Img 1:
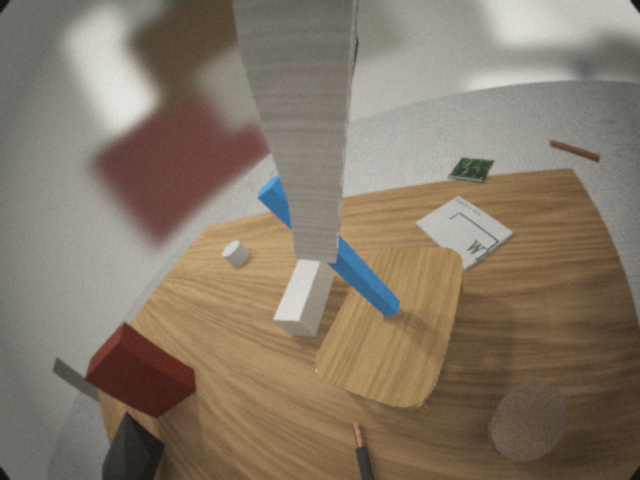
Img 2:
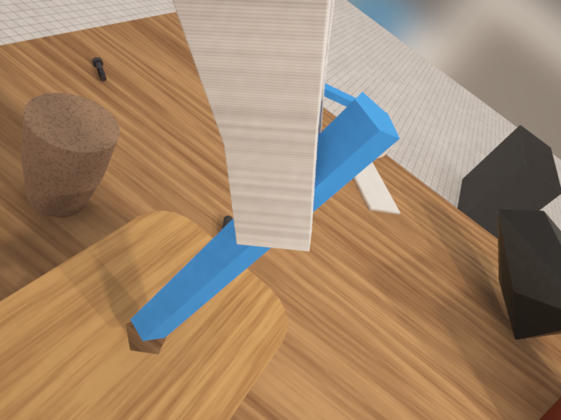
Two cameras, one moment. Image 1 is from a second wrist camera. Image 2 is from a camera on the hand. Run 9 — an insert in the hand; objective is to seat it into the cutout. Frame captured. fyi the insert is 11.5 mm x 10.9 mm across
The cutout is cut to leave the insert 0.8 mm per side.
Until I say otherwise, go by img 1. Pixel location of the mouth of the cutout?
[392, 315]
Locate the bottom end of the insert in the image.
[391, 307]
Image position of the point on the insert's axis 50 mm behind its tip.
[336, 253]
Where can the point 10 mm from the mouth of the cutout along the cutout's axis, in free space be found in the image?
[388, 305]
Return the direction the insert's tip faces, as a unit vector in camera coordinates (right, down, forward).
[0.63, 0.61, 0.48]
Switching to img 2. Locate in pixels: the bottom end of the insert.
[150, 323]
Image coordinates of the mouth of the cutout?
[146, 334]
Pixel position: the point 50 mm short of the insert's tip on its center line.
[250, 230]
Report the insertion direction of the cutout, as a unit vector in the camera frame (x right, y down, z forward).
[-0.46, 0.63, 0.62]
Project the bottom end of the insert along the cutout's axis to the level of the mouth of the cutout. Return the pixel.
[143, 334]
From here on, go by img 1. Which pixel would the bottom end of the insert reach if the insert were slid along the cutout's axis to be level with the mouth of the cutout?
[394, 314]
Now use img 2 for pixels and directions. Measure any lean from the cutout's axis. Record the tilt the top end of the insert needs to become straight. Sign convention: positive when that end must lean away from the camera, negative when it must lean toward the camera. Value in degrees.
-4°
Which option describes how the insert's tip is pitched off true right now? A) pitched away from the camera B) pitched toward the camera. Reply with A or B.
B
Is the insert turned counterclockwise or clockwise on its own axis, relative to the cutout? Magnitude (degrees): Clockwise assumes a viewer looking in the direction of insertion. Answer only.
Counterclockwise, 22°
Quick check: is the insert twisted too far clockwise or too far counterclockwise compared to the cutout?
counterclockwise
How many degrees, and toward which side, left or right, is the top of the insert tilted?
11 degrees, right
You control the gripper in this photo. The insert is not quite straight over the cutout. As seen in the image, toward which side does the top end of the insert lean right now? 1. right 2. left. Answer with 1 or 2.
1
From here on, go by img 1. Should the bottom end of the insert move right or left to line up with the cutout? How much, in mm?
Left, 1 mm
